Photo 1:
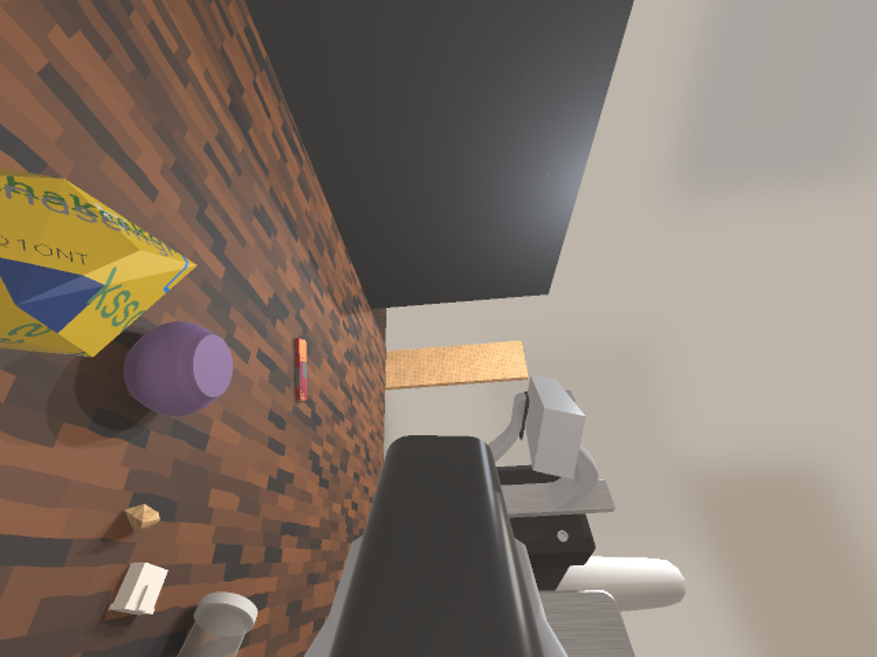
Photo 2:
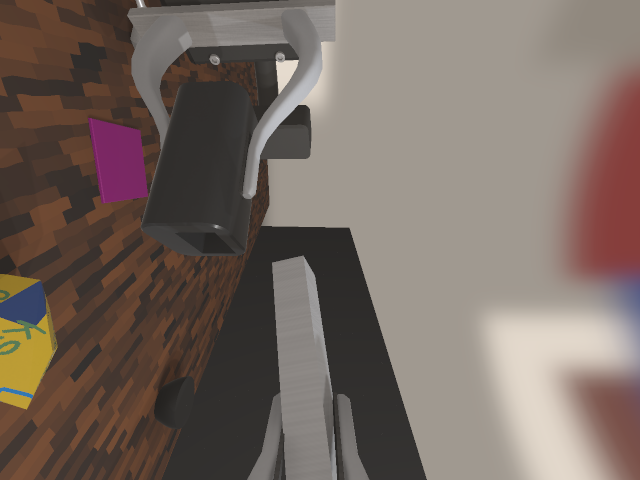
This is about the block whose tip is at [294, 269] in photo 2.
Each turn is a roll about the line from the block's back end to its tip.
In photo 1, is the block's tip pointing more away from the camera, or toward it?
toward
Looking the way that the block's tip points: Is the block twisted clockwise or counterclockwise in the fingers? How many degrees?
counterclockwise, 13 degrees
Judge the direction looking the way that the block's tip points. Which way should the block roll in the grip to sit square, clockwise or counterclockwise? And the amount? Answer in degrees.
clockwise, 13 degrees
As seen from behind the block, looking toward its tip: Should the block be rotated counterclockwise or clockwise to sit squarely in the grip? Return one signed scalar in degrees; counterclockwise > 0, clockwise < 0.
-13
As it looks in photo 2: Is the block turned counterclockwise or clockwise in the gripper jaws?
counterclockwise
